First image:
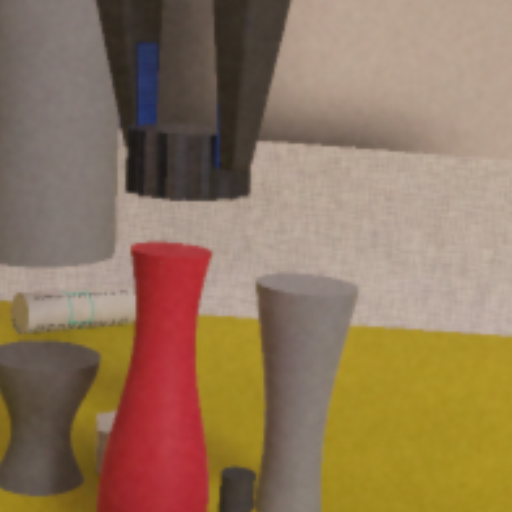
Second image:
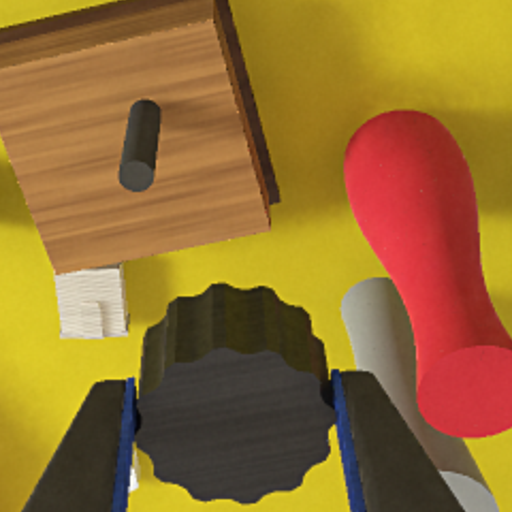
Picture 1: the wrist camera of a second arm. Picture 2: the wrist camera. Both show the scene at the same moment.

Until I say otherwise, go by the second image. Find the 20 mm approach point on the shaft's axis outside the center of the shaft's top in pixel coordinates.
[129, 223]
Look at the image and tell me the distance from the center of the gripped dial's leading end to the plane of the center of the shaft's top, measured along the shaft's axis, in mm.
69.7
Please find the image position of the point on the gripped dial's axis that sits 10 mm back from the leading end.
[234, 399]
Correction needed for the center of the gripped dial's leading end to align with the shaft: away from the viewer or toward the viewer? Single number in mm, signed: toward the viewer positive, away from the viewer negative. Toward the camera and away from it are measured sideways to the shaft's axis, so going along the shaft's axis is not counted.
-7.7
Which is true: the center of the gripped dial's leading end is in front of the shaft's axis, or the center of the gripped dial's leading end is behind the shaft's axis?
in front
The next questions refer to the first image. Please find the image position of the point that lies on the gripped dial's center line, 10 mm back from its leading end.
[189, 154]
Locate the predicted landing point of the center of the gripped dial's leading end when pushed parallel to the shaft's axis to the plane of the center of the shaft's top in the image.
[168, 448]
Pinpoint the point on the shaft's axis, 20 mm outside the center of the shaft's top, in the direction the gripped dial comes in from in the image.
[244, 398]
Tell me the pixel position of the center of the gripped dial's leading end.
[187, 192]
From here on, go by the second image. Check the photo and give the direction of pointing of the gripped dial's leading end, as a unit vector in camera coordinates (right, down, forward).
[-0.02, -0.37, 0.93]
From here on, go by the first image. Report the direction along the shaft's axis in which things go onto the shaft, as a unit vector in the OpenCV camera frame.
[-0.08, 0.99, 0.13]
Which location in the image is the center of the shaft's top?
[238, 473]
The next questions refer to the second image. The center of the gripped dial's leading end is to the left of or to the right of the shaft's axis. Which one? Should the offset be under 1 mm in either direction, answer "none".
right
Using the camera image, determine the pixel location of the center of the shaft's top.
[136, 176]
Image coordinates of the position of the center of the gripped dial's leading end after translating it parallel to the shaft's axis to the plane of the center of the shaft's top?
[228, 155]
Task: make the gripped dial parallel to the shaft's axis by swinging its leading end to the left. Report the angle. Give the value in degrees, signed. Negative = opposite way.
-1
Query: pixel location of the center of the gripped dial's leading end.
[232, 359]
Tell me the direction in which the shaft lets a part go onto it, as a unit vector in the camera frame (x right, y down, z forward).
[0.00, -0.41, 0.91]
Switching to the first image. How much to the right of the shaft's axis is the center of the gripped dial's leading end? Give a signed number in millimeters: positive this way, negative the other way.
-18.8
